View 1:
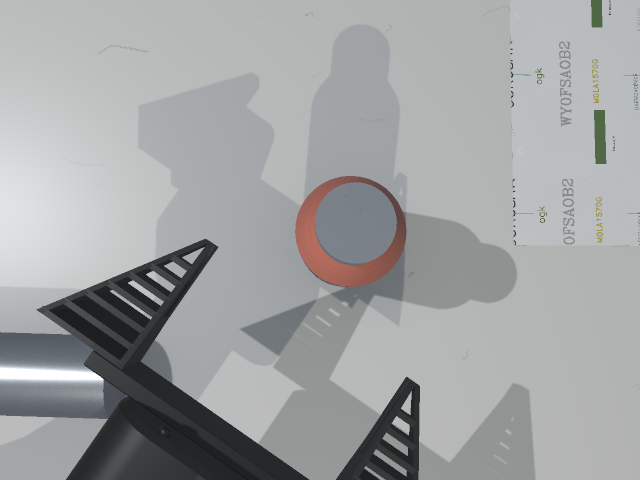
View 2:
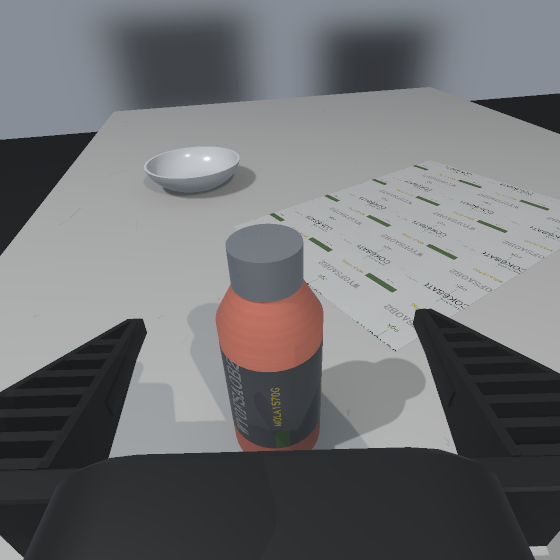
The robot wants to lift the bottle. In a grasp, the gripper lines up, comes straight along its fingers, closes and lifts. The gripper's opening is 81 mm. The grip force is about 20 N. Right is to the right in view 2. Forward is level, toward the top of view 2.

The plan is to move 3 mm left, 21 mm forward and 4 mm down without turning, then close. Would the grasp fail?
Yes.

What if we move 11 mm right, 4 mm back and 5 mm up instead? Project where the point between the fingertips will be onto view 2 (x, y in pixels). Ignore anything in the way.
(316, 315)

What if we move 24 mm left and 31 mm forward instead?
(213, 266)

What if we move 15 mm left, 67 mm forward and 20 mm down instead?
(250, 259)

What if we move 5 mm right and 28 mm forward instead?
(292, 269)

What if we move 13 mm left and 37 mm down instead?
(247, 399)

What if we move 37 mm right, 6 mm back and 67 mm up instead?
(459, 68)
